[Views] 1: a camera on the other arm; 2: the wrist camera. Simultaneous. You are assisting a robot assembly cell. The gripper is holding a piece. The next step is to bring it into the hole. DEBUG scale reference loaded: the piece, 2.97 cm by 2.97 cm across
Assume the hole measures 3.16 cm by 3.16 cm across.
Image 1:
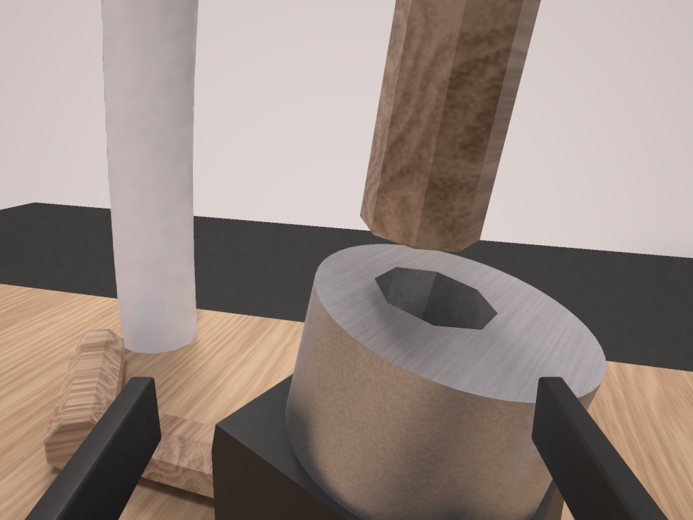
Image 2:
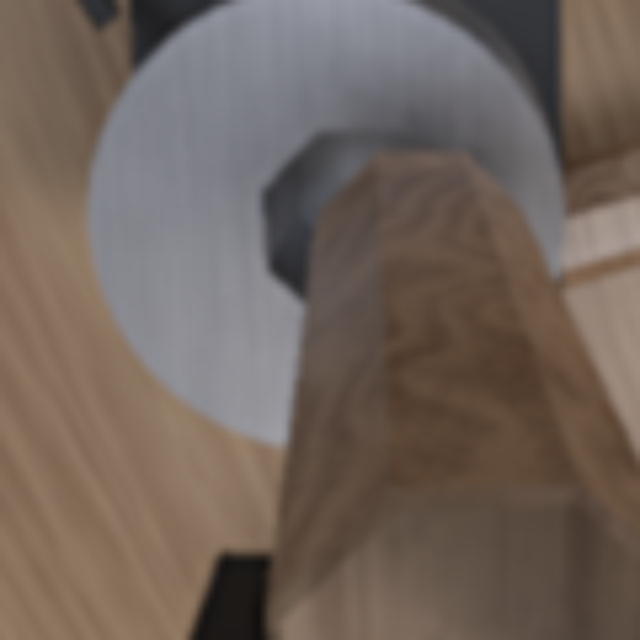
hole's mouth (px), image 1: (435, 295)
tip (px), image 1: (418, 231)
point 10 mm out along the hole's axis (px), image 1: (446, 262)
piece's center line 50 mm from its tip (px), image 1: (460, 28)
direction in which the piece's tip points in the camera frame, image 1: [-0.15, 0.92, 0.36]
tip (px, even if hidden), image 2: (420, 250)
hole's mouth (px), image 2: (362, 228)
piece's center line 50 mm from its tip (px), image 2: (438, 372)
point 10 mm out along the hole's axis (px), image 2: (356, 246)
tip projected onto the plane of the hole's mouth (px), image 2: (424, 223)
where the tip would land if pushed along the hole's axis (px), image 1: (403, 281)
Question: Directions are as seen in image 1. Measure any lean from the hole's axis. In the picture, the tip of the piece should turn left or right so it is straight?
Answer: left
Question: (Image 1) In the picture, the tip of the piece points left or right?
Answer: right
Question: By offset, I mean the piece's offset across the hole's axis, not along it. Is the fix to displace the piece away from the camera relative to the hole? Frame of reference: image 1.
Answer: No
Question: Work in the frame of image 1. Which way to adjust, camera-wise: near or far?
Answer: Near.
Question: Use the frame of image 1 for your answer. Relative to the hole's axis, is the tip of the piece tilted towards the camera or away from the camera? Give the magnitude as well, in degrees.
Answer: towards, 1°
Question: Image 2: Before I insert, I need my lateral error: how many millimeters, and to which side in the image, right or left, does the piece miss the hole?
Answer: 9.3 mm, right
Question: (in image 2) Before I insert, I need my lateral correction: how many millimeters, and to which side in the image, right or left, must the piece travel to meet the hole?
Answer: 9.3 mm, left
